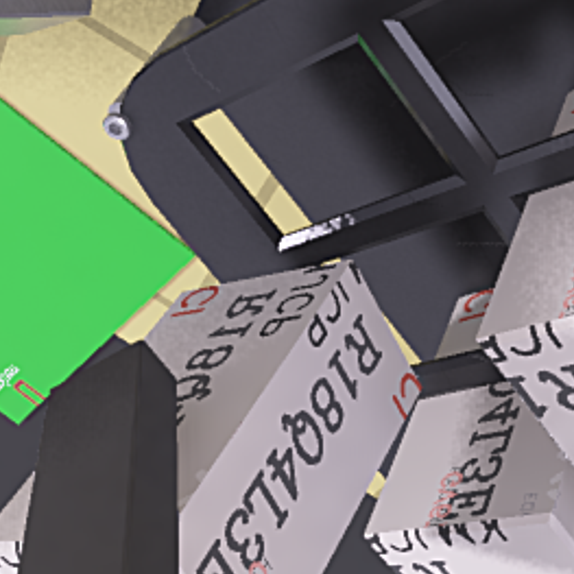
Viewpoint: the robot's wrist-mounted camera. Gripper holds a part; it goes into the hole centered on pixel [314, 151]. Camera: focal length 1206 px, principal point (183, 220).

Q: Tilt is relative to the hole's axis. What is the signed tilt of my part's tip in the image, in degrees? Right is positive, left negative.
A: 5°

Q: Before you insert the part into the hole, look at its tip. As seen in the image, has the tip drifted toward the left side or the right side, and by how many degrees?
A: The right side, 5 degrees

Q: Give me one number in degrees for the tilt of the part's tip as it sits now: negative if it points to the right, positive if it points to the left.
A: -5°

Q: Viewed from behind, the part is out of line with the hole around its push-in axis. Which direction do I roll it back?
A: Counterclockwise

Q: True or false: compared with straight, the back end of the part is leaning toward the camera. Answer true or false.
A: true

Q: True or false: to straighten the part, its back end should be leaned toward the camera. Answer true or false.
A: false

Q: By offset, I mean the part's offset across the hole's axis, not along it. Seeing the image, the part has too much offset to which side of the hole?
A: The right

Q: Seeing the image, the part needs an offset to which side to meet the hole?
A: The left

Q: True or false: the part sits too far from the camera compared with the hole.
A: True

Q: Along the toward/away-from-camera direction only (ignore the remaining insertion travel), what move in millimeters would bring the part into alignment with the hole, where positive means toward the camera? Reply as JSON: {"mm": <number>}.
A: {"mm": 20}
